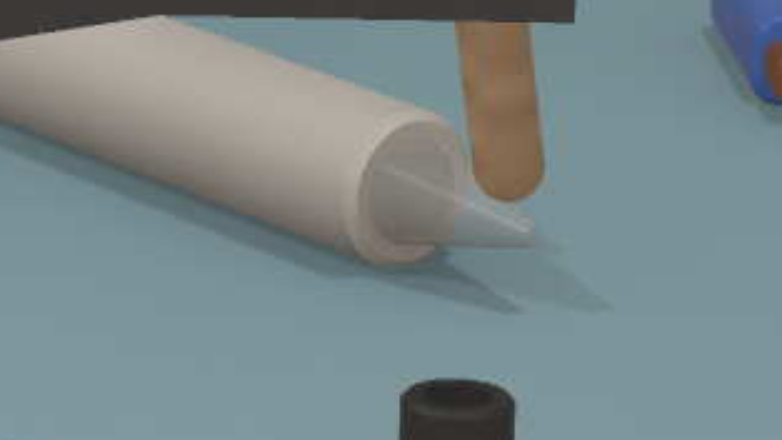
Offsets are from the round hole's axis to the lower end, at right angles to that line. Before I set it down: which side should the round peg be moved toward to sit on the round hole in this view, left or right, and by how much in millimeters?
Left, 3.3 millimeters

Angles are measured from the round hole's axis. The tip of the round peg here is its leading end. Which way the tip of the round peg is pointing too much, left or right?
It points too much to the right.

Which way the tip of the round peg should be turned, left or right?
It should be turned to the left.

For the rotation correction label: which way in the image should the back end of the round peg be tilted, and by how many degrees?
Right, 8°

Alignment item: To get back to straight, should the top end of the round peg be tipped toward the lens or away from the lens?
The top end should be tipped 4° away from the lens.

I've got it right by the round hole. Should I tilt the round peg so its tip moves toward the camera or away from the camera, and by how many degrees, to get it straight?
Tip toward the camera, 4°

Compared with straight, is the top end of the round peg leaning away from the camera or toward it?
Toward
